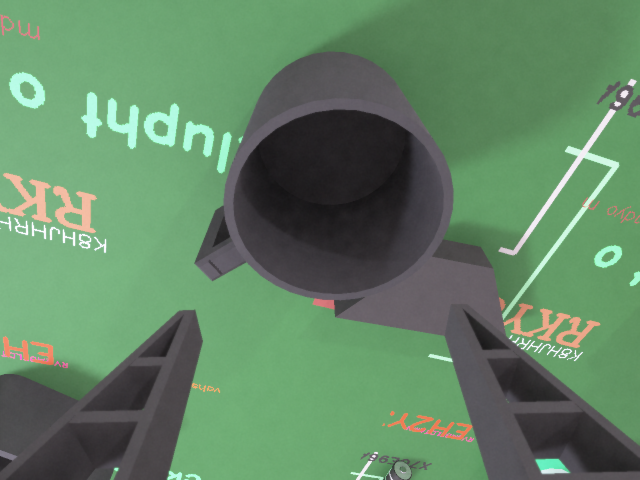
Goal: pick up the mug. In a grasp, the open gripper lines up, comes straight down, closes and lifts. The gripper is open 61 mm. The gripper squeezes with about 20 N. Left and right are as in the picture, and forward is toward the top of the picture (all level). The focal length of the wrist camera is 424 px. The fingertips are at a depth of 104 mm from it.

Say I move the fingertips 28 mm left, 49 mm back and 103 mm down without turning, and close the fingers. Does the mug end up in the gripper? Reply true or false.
false

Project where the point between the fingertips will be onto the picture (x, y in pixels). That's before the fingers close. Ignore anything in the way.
(264, 247)

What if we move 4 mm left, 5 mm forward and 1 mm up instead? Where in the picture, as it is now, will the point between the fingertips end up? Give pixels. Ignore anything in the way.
(308, 308)

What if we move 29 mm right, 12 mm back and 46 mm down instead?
(402, 253)

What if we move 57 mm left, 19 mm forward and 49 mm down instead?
(140, 170)

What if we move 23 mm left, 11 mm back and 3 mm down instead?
(237, 345)

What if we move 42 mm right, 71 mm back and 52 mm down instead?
(416, 355)

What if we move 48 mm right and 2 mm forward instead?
(522, 314)

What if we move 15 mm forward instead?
(323, 275)

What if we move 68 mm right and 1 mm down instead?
(598, 318)
